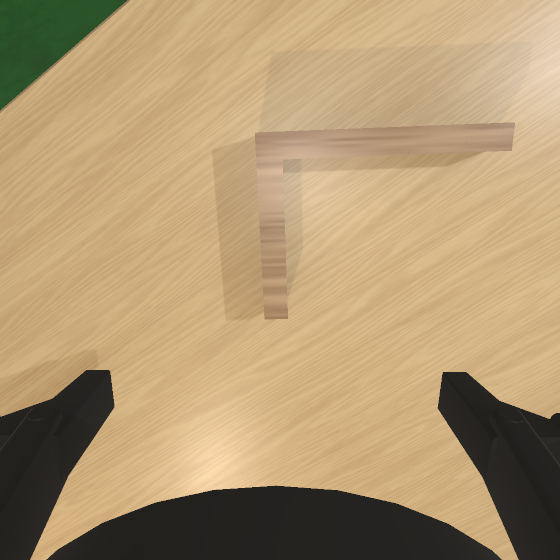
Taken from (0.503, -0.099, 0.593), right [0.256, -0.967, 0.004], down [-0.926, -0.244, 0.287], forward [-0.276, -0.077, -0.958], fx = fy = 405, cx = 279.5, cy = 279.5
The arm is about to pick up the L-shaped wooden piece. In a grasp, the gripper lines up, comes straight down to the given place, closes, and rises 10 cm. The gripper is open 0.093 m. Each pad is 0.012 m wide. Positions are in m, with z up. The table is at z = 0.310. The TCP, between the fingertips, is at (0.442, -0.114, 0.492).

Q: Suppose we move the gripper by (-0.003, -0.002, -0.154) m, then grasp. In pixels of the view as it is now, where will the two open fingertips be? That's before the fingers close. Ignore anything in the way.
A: (207, 265) and (350, 266)

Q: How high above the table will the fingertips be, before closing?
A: 0.028 m

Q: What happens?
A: It's held firmly, and lifts cleanly.
